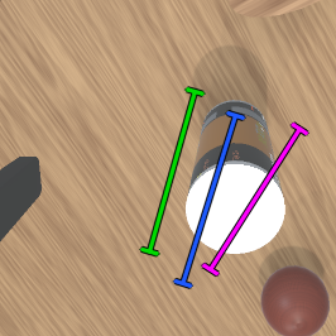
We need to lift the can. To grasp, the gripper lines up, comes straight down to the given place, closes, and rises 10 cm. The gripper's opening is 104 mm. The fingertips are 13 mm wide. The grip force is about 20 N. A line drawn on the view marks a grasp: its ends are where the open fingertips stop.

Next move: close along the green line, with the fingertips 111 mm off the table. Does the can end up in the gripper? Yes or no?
No
